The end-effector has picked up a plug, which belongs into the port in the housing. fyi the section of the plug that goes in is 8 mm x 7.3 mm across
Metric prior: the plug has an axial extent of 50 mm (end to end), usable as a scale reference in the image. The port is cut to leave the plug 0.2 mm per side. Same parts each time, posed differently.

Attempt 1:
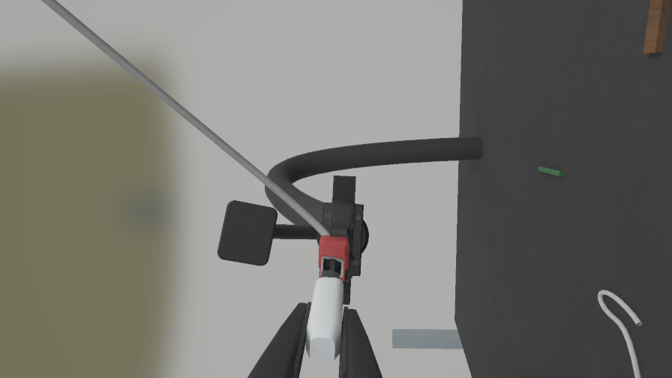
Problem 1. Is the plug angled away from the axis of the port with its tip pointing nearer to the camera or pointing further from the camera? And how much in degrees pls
0.0 degrees
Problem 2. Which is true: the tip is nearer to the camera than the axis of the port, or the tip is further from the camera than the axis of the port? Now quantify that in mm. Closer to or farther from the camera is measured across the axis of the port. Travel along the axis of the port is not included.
0.1 mm nearer
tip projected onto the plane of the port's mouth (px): [332, 268]

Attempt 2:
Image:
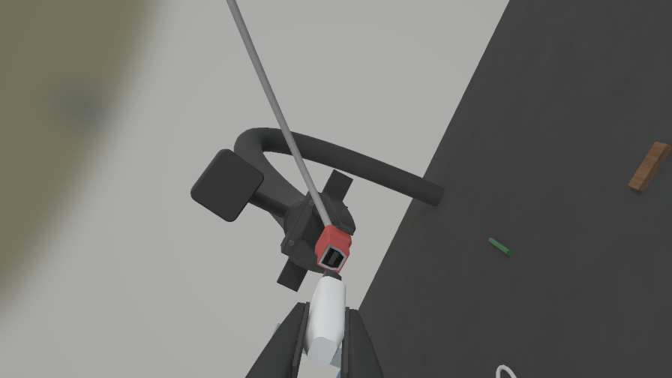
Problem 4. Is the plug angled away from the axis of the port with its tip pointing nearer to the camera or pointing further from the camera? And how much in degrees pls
0.2 degrees further
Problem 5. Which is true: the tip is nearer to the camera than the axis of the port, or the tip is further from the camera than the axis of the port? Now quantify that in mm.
1.9 mm further
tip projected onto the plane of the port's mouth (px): [331, 262]

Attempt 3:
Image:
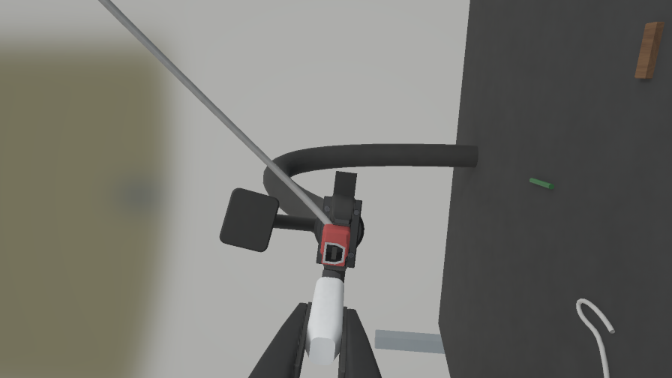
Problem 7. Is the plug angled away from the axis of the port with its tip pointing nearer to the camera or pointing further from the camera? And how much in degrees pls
0.0 degrees
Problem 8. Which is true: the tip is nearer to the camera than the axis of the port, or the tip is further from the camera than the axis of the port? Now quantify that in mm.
0.0 mm
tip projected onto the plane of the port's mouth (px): [334, 253]

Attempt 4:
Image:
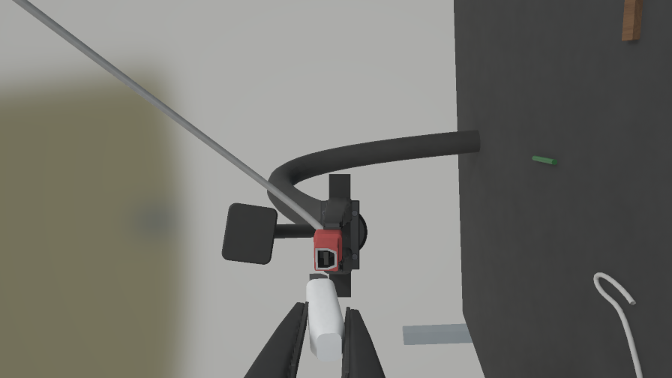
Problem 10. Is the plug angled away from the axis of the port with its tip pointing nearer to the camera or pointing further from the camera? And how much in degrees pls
4.2 degrees further
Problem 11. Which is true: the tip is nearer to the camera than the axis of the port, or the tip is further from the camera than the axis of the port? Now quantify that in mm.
0.4 mm further
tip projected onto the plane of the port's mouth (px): [322, 259]
